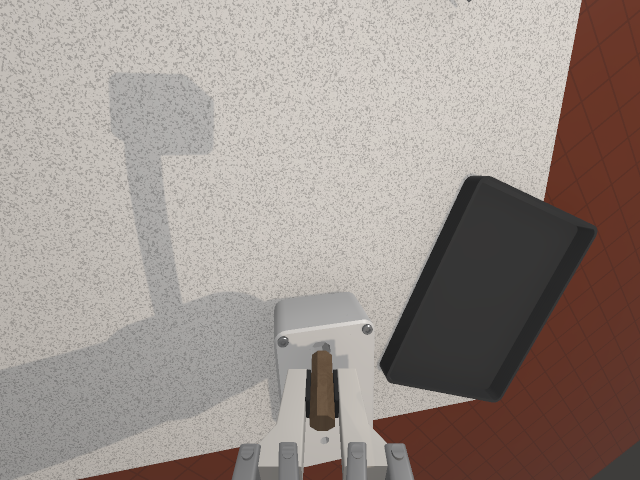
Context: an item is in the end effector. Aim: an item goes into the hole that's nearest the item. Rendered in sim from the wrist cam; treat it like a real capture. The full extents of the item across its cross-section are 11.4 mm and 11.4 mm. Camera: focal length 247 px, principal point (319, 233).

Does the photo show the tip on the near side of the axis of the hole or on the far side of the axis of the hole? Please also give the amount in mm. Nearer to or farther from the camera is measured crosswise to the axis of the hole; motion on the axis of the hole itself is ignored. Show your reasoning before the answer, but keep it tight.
Tip at (321, 357), hole at (320, 350)
Gap along the axis ≈ 5.7 mm
Pushed straight in, it lands at (320, 350)
Its miss has a component of 0.3 px to the far side
Scale that way ≈ 1.41 px/mm
Offset = 0.3 / 1.41 = 0.2 mm
So: 0.2 mm to the far side

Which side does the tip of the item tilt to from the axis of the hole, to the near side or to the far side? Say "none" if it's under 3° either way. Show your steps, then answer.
Tip at (321, 357)
30 mm back along its center line: (322, 413)
If it were straight, that would be at (333, 404)
The difference has a component of 6.7 px to the far side
At about 1.68 px/mm, that's 6.7 / 1.68 = 4.0 mm
Its tail end leans asin(4.0 / 30) = 8° that way, so its tip points to the near side
So: Near side

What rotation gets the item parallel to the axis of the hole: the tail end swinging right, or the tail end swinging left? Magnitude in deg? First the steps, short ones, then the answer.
Tip at (321, 357)
30 mm back along its center line: (322, 413)
If it were straight, that would be at (333, 404)
The difference has a component of 13.2 px left
At about 2.2 px/mm, that's 13.2 / 2.2 = 6.0 mm
Its tail end leans asin(6.0 / 30) = 12° that way, so its tip points right
So: 12° right
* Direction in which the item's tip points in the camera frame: [0.00, -0.40, 0.92]
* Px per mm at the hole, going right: 1.7
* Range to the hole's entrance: 16.3 cm
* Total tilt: 14°
